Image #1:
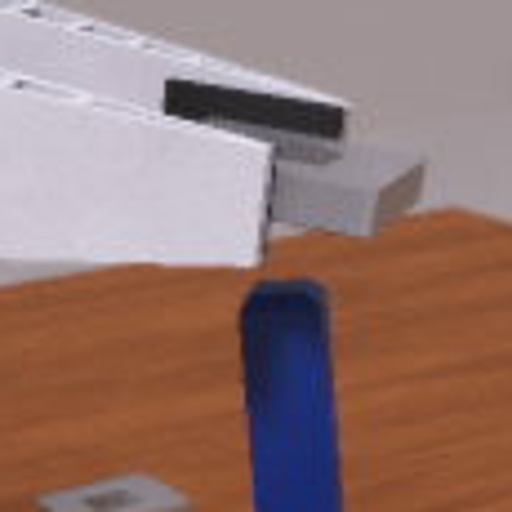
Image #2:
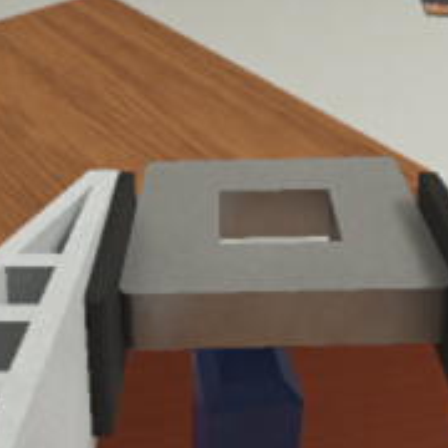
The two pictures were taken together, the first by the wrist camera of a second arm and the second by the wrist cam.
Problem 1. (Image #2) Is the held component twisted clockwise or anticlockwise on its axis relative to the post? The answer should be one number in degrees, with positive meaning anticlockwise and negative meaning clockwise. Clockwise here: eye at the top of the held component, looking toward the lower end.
-10
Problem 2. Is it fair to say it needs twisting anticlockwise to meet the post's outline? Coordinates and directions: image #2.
Yes
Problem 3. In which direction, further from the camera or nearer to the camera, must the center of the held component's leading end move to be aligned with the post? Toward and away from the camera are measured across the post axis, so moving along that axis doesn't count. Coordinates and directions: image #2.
Nearer
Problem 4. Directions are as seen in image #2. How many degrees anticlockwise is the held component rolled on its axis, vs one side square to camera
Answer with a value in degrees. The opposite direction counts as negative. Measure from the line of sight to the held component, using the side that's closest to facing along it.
3
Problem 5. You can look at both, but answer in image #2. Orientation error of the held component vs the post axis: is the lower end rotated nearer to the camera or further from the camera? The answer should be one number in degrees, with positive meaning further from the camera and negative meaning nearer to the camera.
-12
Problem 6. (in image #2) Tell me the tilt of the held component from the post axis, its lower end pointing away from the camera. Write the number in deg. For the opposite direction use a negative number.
-12
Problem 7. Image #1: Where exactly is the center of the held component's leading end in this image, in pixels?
(281, 198)
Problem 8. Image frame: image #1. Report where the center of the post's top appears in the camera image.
(282, 285)
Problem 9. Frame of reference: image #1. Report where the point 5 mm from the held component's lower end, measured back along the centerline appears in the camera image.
(287, 160)
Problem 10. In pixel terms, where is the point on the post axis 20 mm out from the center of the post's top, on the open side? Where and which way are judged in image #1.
(269, 135)
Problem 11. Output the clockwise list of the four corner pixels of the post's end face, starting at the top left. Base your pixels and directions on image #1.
(258, 280), (310, 278), (306, 290), (253, 293)
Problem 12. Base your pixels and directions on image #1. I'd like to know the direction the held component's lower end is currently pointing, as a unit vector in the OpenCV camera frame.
[-0.14, 0.95, 0.27]
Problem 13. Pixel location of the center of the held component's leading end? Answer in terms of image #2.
(277, 264)
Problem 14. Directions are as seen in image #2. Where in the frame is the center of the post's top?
(246, 357)
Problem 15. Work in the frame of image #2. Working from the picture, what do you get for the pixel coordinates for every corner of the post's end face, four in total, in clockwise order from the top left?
(211, 338), (269, 331), (283, 377), (222, 385)
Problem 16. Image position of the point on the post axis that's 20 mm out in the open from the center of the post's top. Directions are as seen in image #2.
(253, 219)
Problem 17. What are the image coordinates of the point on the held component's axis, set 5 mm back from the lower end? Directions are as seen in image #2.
(277, 223)
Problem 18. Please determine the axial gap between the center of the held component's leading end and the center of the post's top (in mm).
12.3 mm
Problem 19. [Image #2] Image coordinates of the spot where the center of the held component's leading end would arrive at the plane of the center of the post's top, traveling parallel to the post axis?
(271, 345)
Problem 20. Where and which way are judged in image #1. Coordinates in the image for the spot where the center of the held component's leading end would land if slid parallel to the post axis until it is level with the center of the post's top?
(289, 291)
